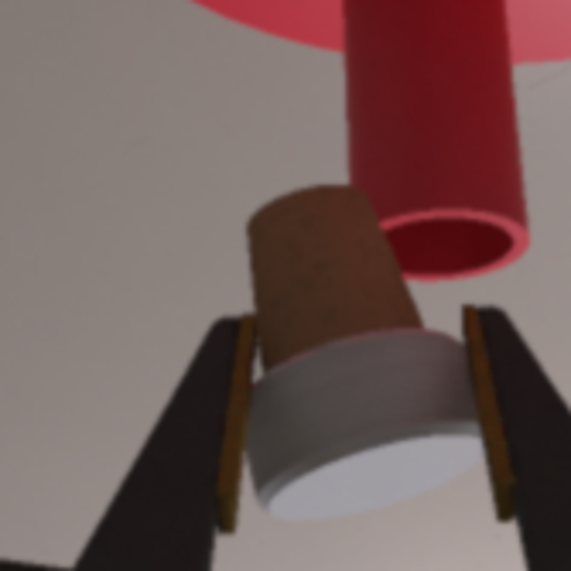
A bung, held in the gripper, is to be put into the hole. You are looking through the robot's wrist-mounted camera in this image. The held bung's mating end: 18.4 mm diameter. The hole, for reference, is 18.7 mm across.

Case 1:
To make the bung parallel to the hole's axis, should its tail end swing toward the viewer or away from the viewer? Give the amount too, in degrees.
0°
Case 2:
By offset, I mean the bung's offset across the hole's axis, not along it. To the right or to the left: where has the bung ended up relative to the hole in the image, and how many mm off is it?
To the left, 15.9 mm
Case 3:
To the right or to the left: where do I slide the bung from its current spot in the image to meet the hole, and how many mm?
To the right, 15.9 mm
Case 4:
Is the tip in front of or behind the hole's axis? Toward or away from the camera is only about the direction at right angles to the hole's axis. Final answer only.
in front
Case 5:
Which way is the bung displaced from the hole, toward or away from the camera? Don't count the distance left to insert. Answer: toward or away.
toward
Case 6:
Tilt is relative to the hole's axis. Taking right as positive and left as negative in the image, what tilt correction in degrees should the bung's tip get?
13°
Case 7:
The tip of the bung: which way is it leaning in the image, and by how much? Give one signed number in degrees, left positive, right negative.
13°
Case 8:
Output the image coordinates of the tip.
[307, 215]
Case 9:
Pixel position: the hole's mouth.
[440, 247]
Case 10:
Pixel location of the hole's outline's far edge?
[438, 275]
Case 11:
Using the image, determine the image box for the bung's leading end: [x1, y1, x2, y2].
[246, 183, 367, 244]
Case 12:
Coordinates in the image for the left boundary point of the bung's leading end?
[246, 230]
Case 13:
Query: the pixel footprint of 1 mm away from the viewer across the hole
3.1
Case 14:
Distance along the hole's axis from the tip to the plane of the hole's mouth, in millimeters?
1.8 mm
